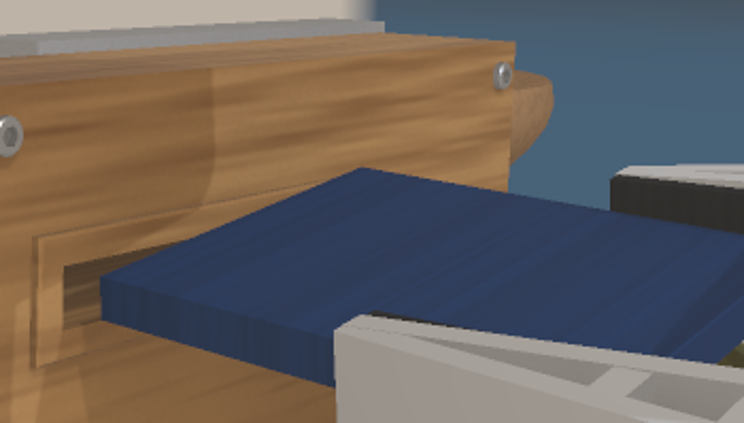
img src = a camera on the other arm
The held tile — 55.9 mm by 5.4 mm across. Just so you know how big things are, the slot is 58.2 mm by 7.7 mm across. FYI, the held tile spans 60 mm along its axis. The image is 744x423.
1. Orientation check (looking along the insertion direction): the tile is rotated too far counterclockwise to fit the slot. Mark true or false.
True
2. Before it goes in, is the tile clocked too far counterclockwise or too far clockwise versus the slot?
counterclockwise
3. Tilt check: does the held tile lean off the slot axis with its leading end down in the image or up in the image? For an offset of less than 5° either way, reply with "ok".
ok
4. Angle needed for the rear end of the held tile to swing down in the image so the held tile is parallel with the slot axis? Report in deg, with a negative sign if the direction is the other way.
-1.9
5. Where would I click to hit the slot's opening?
(214, 261)
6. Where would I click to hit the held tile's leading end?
(243, 235)
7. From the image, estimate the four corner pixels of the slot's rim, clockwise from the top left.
(63, 266), (337, 205), (335, 257), (62, 330)
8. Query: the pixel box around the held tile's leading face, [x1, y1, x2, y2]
[98, 166, 360, 319]
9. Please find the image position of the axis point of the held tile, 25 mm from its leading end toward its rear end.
(414, 274)
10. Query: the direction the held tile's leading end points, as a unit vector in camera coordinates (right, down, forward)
[-0.75, -0.12, 0.65]
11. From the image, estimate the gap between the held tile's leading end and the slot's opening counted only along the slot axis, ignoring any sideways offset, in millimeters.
3.8
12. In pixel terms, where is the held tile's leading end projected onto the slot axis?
(238, 266)
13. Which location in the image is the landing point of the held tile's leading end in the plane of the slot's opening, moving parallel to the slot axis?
(219, 231)
